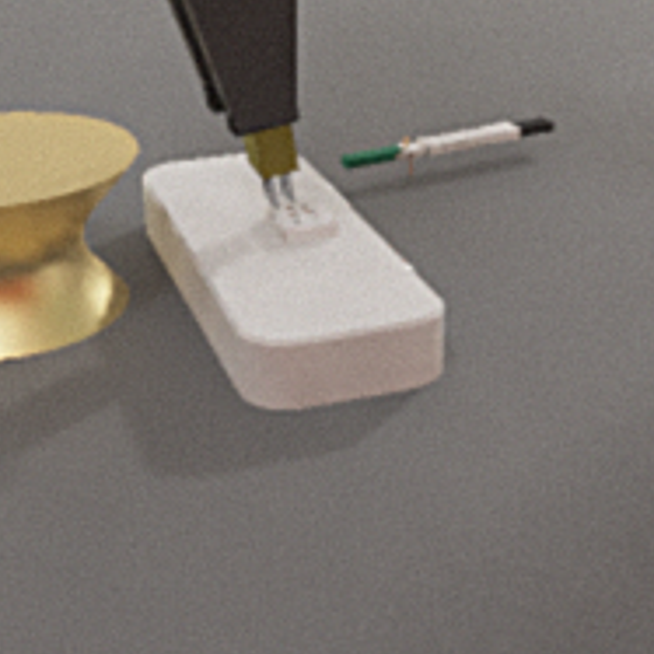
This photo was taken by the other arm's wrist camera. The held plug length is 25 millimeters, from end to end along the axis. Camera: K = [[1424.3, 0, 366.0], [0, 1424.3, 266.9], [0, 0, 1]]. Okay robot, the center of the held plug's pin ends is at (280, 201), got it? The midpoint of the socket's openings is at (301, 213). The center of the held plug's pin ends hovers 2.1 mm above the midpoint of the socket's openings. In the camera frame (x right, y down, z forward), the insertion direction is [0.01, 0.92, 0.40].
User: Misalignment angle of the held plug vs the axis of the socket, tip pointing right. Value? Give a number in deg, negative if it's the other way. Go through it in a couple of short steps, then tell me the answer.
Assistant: Tip at (280, 201)
10 mm back along its center line: (271, 156)
If it were straight, that would be at (278, 155)
The difference has a component of 7.1 px left
At about 4.86 px/mm, that's 7.1 / 4.86 = 1.5 mm
Its top leans asin(1.5 / 10) = 9° that way, so its tip points right
Final answer: 9
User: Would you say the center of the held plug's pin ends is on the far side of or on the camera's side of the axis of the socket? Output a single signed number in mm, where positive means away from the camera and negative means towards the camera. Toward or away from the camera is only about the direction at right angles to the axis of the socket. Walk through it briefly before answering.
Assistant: Tip at (280, 201), socket at (301, 213)
Gap along the axis ≈ 2.1 mm
Pushed straight in, it lands at (280, 210)
Its miss has a component of 3.4 px away from the camera
Scale that way ≈ 1.72 px/mm
Offset = 3.4 / 1.72 = 2.0 mm
Final answer: 2.0
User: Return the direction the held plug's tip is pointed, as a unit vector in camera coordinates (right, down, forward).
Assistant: [0.15, 0.89, 0.42]
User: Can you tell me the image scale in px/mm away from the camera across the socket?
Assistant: 1.7
